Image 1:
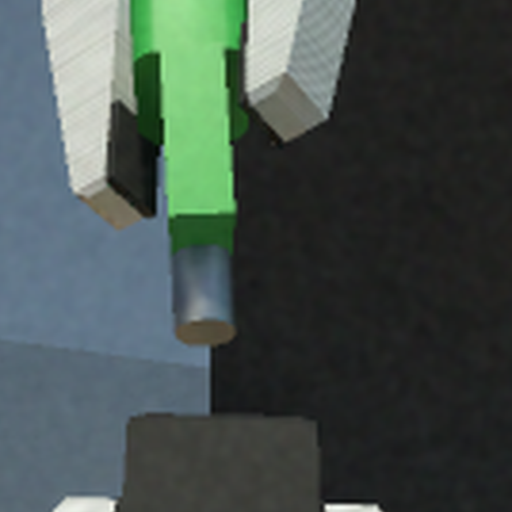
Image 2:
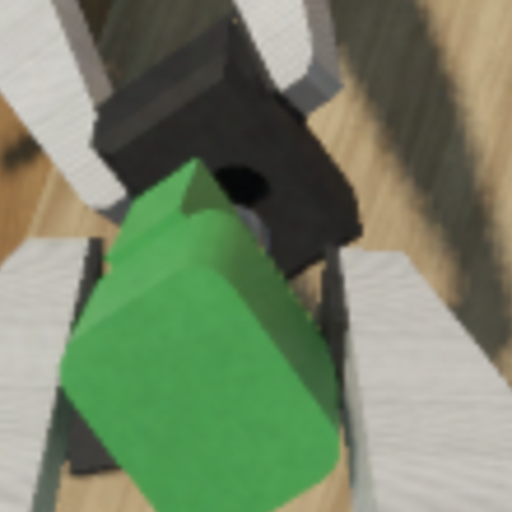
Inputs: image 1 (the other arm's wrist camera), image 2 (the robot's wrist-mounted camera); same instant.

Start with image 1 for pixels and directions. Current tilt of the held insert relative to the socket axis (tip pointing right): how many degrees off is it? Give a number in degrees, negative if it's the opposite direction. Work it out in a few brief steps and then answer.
Tip at (205, 333)
30 mm back along its center line: (193, 119)
If it were straight, that would be at (211, 148)
The difference has a component of 18.7 px left
At about 7.7 px/mm, that's 18.7 / 7.7 = 2.4 mm
Its tail end leans asin(2.4 / 30) = 5° that way, so its tip points right
Answer: 5
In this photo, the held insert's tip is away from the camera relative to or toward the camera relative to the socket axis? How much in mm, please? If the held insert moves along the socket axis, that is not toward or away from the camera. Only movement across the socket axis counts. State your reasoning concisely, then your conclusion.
Image 1: tip at (205, 333), socket at (216, 476)
Image 2: tip at (232, 241), socket at (235, 199)
Let g be the gap along the axis, d the offset away from image 1's camera, and s the offset to the right in image 1
s ≈ -1.7 mm
In image 1 it looks 17.3 mm out along the axis: 0.86 g - 0.5 d = 17.3
In image 2 it looks 4.4 mm out along the axis: 0.4 g + 0.74 d + 0.54 s = 4.4
Solving: g = 18.5 mm, d = -2.8 mm
Answer: 2.8 mm toward
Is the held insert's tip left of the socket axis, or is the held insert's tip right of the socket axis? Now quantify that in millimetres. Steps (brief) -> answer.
Tip at (205, 333), socket at (216, 476)
Gap along the axis ≈ 18.4 mm
Pushed straight in, it lands at (201, 463)
Its miss has a component of 14.7 px left
Scale that way ≈ 8.66 px/mm
Offset = 14.7 / 8.66 = 1.7 mm
Answer: 1.7 mm left
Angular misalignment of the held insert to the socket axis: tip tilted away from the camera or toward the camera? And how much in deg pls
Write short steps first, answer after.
Tip at (205, 333)
30 mm back along its center line: (193, 119)
If it were straight, that would be at (211, 148)
The difference has a component of 32.5 px toward the camera
At about 5.84 px/mm, that's 32.5 / 5.84 = 5.6 mm
Its tail end leans asin(5.6 / 30) = 11° that way, so its tip points away from the camera
Answer: 11° away
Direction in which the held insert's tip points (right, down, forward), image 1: [0.05, 0.96, -0.27]
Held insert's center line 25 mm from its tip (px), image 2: (219, 307)
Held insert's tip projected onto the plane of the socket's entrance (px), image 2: (233, 174)
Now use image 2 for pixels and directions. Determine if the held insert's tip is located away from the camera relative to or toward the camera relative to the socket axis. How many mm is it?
3.3 mm toward
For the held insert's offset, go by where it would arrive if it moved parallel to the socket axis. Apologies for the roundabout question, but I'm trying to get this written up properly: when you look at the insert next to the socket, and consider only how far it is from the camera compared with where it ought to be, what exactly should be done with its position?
Move it farther from the camera
